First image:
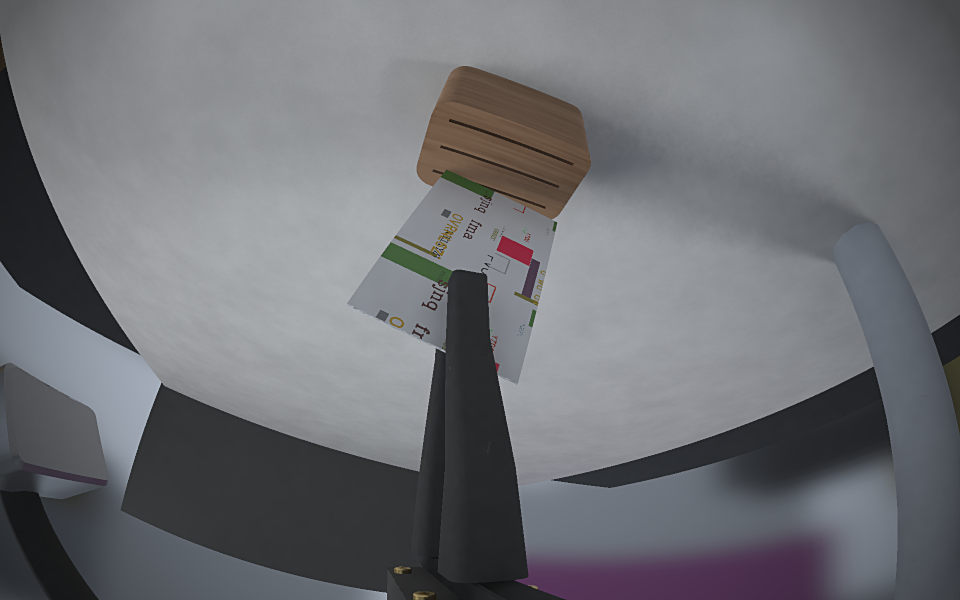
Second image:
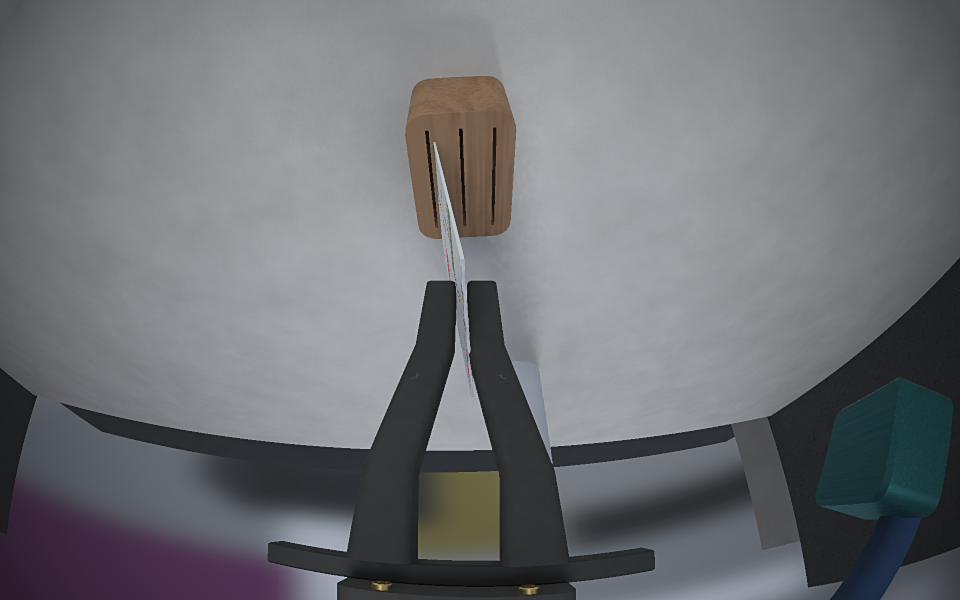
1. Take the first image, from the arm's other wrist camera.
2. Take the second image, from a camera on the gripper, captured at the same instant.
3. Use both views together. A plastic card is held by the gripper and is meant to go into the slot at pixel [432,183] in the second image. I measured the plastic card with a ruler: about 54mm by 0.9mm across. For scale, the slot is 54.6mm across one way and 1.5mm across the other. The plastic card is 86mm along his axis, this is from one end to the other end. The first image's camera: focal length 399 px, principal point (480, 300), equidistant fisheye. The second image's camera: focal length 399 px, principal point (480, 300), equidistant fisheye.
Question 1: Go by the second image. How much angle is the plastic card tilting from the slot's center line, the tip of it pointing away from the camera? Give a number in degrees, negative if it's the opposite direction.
13
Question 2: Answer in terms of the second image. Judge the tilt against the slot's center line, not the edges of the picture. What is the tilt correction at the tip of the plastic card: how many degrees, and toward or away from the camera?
13° toward the camera
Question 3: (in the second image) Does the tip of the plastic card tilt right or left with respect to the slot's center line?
Left
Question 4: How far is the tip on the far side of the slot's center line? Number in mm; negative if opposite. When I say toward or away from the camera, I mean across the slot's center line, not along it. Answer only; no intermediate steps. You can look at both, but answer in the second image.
4
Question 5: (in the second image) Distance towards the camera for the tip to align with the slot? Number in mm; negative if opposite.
4
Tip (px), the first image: (502, 195)
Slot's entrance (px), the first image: (490, 188)
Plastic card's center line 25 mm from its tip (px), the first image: (487, 226)
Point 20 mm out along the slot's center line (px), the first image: (486, 218)
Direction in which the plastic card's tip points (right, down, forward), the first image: [0.27, -0.68, 0.68]
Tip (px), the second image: (439, 199)
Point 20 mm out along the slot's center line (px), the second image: (431, 212)
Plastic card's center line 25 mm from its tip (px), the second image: (444, 227)
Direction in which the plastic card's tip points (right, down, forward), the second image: [-0.17, -0.64, 0.75]
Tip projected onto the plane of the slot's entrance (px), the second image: (439, 191)
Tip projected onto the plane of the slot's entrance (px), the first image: (502, 187)
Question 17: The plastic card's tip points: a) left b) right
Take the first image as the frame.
b
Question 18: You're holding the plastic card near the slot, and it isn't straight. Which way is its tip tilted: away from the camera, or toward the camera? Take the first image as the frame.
away
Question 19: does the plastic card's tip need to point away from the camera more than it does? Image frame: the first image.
no
